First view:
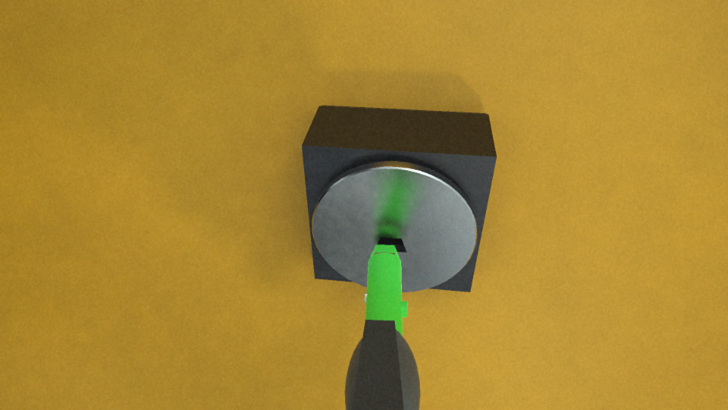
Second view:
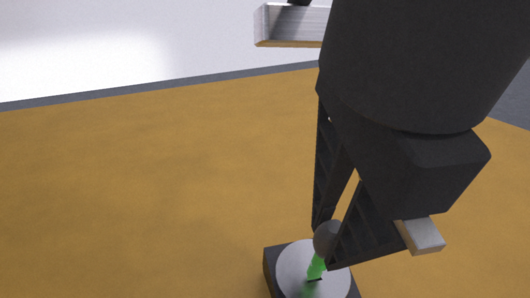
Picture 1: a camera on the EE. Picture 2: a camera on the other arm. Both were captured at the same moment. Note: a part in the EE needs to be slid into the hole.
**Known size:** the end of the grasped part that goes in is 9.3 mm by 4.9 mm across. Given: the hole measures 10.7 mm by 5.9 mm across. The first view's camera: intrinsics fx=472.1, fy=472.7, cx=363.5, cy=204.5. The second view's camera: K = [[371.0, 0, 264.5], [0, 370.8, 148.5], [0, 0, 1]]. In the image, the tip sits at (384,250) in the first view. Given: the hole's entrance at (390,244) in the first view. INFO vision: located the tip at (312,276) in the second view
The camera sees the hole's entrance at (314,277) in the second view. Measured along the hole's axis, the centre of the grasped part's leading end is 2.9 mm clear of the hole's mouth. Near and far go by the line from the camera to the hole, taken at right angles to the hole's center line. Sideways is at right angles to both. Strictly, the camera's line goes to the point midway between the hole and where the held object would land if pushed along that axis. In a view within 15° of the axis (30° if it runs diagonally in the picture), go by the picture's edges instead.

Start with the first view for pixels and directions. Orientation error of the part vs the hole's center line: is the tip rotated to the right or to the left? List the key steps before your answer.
Tip at (384,250)
20 mm back along its center line: (384,298)
If it were straight, that would be at (379,298)
The difference has a component of 5.1 px to the right
At about 3.51 px/mm, that's 5.1 / 3.51 = 1.5 mm
Its back end leans asin(1.5 / 20) = 4° that way, so its tip points to the left
Final answer: left
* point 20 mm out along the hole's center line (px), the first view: (385,291)
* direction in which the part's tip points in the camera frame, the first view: [0.05, -0.61, 0.79]
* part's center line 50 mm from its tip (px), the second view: (329,238)
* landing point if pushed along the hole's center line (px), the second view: (311,277)
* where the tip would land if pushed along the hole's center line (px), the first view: (385,244)
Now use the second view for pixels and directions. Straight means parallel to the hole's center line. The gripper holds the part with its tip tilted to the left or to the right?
The tip is tilted to the left.
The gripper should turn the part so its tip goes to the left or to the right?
So the tip goes to the right.
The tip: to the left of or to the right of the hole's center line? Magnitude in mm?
left, 1.4 mm
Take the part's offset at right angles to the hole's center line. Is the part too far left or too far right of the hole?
left
